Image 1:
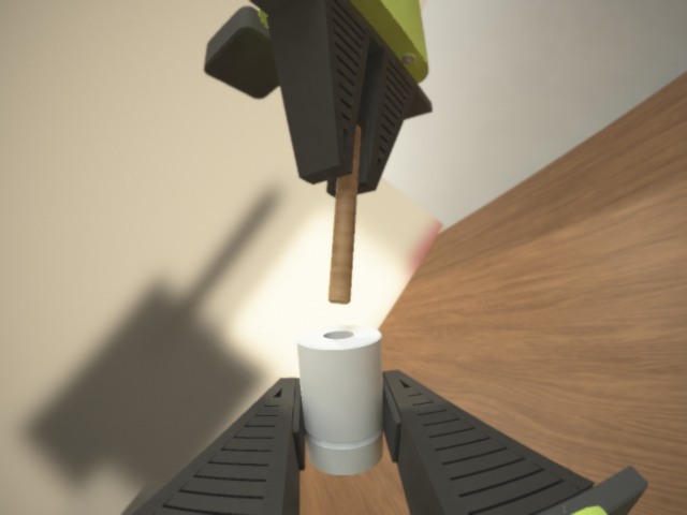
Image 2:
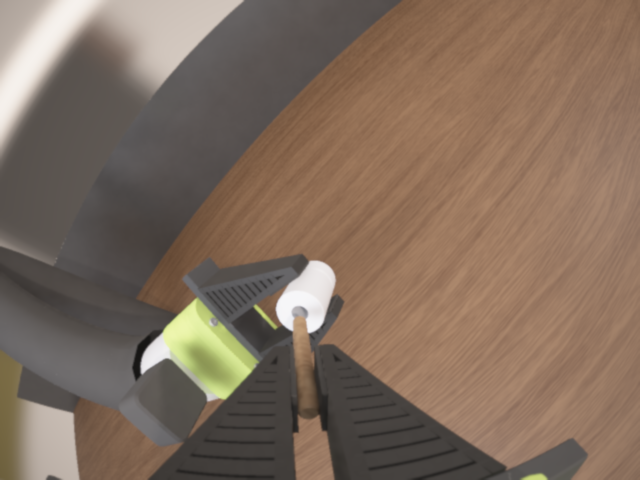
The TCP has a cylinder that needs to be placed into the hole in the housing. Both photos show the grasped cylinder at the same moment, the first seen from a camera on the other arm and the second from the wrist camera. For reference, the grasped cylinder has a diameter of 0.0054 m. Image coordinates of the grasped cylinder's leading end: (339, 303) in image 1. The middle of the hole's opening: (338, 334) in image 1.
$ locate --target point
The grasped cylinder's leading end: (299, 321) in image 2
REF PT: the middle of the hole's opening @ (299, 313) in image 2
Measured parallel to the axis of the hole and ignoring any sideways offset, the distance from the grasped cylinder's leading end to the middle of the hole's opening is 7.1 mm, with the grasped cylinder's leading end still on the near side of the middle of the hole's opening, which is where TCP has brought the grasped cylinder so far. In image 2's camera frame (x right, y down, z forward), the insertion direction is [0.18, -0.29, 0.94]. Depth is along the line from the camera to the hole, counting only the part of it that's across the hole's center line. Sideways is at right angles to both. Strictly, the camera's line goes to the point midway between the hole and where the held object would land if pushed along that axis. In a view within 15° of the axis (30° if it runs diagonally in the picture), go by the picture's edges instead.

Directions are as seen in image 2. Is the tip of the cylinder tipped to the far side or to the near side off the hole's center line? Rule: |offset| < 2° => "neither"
Far side
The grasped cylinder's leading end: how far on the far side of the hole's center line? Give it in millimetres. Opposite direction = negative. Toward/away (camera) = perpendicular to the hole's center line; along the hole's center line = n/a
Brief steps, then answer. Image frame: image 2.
Image 2: tip at (299, 321), hole at (299, 313)
Image 1: tip at (339, 303), hole at (338, 334)
Let g be the gap along the axis, d the offset away from image 2's camera, and s the offset to the right in image 2
s ≈ 1.3 mm
In image 2 it looks 2.9 mm out along the axis: 0.56 g + 0.83 d - 0.01 s = 2.9
In image 1 it looks 7.3 mm out along the axis: 0.96 g - 0.23 d + 0.13 s = 7.3
Solving: g = 7.1 mm, d = -1.3 mm
Final answer: -1.3
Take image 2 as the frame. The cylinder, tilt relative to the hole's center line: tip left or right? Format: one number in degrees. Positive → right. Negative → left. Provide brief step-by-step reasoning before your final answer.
Tip at (299, 321)
30 mm back along its center line: (304, 369)
If it were straight, that would be at (276, 373)
The difference has a component of 23.8 px right
At about 3.41 px/mm, that's 23.8 / 3.41 = 7.0 mm
Its rear end leans asin(7.0 / 30) = 13° that way, so its tip points left
Final answer: -13
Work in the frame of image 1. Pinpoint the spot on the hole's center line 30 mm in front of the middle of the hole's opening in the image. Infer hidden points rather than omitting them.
(331, 203)
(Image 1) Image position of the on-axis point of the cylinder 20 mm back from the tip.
(344, 221)
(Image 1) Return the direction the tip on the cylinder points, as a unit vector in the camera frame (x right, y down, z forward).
[-0.07, 0.97, -0.23]
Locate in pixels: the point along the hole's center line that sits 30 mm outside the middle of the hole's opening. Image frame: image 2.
(277, 360)
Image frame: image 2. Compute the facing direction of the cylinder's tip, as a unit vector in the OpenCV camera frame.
[-0.10, -0.23, 0.97]
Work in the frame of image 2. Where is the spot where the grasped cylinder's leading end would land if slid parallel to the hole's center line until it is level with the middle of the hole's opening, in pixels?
(303, 312)
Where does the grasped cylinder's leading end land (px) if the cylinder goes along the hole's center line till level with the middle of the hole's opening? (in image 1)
(340, 332)
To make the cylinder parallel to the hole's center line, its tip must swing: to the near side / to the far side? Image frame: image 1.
Far side
